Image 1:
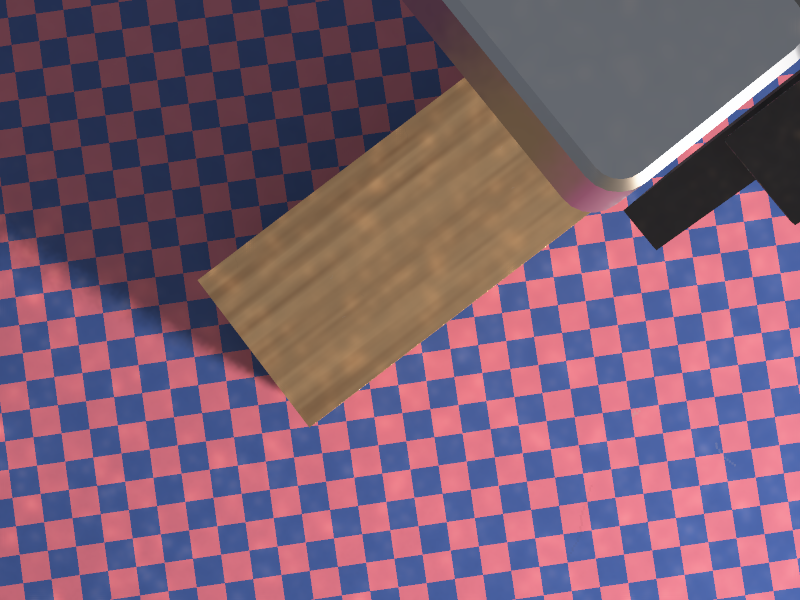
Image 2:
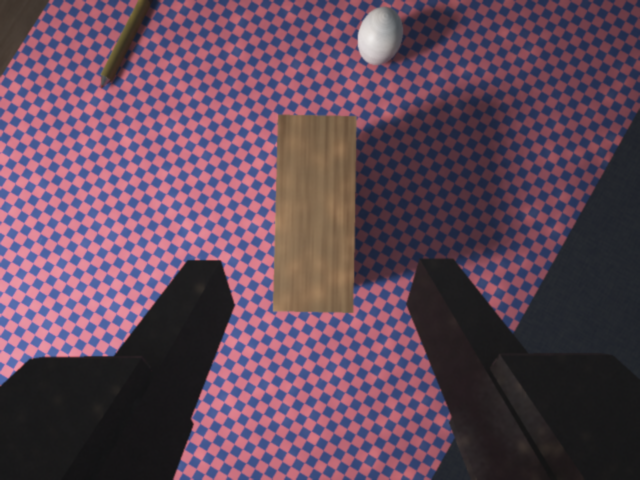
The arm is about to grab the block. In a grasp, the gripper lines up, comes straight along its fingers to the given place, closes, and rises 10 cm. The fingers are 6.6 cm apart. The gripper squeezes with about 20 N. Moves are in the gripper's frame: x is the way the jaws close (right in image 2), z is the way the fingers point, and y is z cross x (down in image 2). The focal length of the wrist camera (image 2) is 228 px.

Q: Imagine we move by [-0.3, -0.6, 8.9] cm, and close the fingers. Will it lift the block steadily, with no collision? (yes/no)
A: yes

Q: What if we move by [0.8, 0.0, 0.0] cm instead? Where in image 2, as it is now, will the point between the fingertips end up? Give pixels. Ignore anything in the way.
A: [341, 281]

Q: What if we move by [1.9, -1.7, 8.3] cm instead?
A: [349, 169]

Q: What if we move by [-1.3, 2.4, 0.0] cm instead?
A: [290, 324]

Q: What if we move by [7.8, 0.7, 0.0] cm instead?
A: [525, 294]

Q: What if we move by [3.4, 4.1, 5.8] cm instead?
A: [370, 265]

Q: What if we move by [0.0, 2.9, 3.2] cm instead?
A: [320, 279]

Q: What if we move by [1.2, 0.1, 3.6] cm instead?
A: [343, 233]

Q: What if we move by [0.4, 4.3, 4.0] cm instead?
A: [327, 288]
